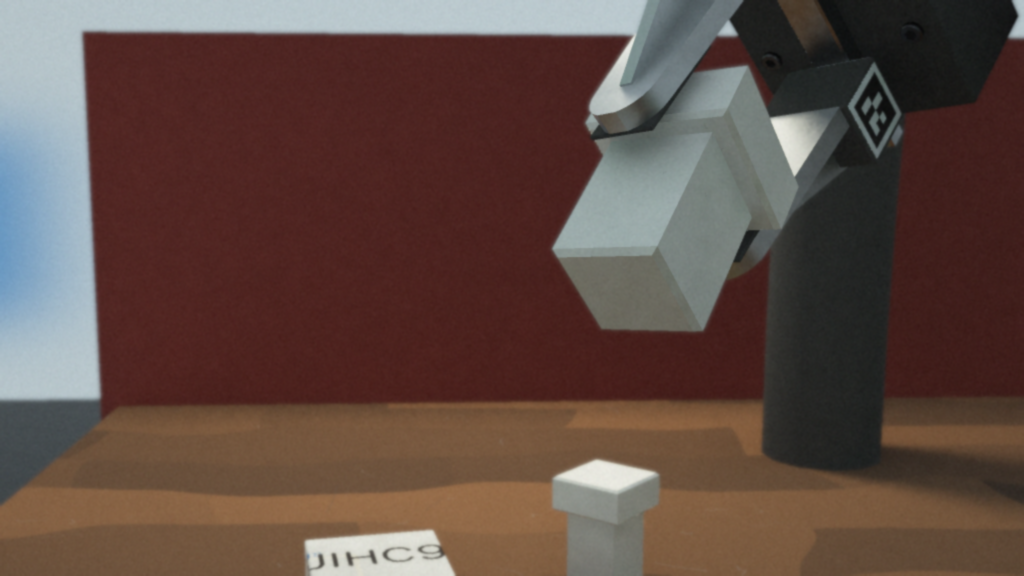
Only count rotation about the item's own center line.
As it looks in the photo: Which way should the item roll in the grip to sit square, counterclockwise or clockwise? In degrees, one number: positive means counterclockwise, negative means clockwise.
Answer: 9
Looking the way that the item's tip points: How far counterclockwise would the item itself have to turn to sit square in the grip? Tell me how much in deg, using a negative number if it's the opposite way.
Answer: -9
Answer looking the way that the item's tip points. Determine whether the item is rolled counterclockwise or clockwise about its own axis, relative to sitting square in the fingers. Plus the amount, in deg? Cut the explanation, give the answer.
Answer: Counterclockwise, 9 deg
